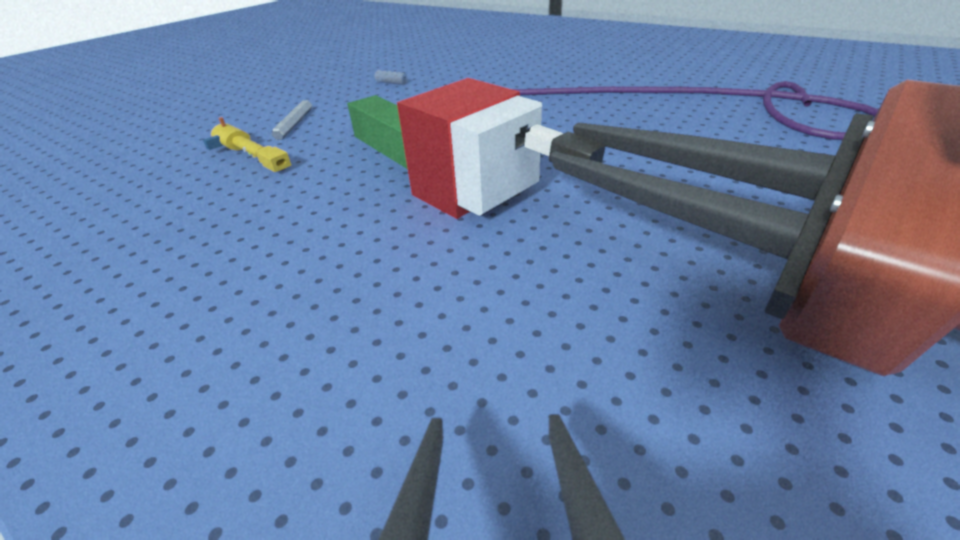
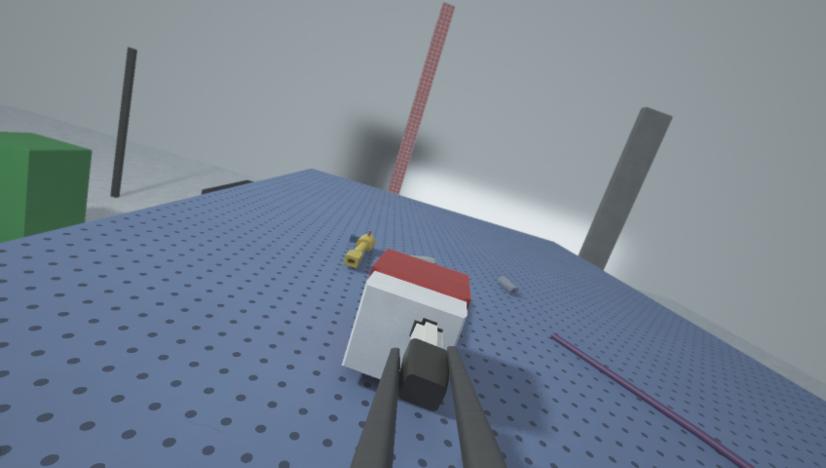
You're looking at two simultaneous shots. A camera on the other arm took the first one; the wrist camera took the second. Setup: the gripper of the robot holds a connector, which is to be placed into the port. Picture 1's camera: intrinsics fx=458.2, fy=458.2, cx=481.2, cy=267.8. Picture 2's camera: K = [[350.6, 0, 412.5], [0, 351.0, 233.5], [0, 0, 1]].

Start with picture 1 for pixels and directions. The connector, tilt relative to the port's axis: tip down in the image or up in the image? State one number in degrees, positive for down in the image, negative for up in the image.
-1.1
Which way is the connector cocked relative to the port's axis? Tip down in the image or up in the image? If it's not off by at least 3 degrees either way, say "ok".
ok
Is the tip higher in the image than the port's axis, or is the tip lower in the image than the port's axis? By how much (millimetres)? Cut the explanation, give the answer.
higher, 1.9 mm
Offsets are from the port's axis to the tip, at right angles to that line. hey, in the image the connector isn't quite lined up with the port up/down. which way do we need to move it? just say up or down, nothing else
down
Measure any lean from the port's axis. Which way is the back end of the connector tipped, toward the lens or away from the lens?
Away from the lens
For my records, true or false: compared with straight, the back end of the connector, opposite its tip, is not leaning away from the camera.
False
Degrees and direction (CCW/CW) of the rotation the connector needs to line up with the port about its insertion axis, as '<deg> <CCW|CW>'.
4.8 CCW
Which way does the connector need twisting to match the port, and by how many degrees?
Counterclockwise, 4.8°
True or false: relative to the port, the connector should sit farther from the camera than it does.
True
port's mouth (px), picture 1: (523, 138)
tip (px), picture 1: (532, 136)
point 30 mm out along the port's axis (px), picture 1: (573, 155)
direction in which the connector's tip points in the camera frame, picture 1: [-0.75, -0.44, 0.50]
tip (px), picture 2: (426, 334)
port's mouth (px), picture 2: (426, 332)
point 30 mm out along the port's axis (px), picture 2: (418, 371)
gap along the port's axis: 5.3 mm
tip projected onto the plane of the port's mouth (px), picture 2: (427, 328)
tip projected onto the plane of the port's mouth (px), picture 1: (524, 133)
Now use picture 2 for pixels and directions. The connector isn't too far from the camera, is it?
No, it isn't.
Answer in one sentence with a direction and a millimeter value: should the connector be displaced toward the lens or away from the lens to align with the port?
It should be displaced 2.1 mm away from the lens.
